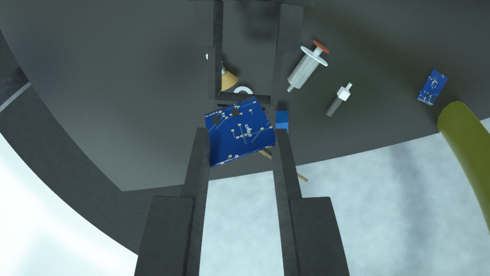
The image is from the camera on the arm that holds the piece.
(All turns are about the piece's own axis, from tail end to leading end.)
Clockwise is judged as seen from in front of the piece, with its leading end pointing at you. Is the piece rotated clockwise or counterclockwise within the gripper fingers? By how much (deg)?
18 degrees clockwise

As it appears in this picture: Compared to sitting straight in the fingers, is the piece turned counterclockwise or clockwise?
Counterclockwise

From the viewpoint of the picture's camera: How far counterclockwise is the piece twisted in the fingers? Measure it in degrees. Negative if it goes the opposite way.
18
